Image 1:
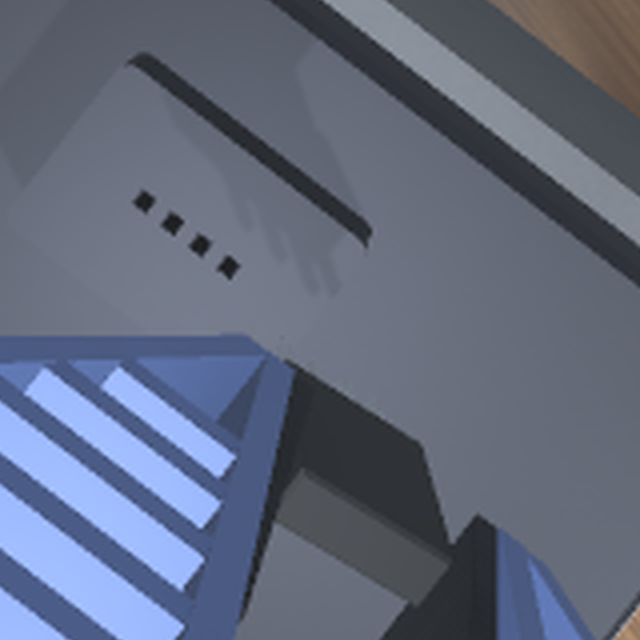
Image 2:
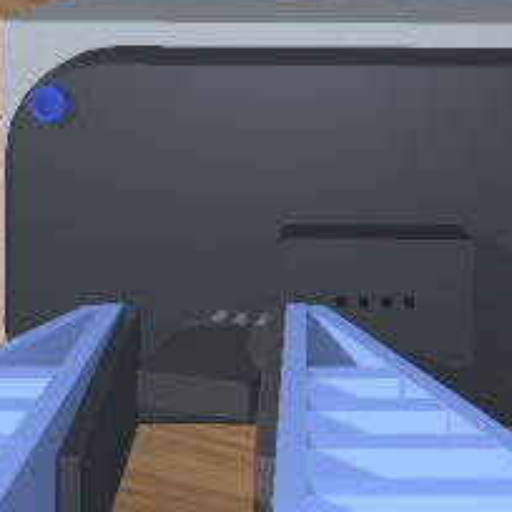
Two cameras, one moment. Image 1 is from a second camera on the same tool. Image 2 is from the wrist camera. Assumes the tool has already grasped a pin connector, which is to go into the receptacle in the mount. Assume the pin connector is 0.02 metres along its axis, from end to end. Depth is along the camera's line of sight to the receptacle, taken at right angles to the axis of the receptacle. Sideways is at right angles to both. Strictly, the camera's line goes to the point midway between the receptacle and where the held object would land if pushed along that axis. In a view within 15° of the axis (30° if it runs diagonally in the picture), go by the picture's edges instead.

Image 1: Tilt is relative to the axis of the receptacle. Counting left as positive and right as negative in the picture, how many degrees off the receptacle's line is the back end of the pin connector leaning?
-14°
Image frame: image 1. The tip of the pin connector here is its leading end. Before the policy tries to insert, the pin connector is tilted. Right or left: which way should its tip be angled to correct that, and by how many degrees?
Right, 14 degrees
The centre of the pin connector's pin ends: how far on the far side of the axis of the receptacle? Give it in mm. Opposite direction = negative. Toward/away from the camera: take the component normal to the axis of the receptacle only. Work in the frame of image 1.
3
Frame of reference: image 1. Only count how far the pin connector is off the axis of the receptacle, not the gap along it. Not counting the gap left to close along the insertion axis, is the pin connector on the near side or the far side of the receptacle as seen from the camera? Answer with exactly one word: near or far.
far
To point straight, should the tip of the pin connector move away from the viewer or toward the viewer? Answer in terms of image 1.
away
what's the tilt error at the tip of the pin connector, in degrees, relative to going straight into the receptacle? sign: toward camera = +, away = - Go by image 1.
+3°
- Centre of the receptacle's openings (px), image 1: (186, 234)
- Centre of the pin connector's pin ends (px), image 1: (328, 374)
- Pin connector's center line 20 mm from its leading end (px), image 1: (362, 541)
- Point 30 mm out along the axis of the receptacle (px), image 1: (84, 376)
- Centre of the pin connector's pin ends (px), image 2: (255, 316)
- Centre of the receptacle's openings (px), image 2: (376, 303)
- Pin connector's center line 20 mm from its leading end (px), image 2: (190, 397)
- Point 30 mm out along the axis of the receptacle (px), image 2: (398, 432)
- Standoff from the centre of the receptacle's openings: 5 mm
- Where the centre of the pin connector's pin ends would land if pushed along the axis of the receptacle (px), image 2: (257, 301)
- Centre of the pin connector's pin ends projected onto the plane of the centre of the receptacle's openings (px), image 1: (335, 351)
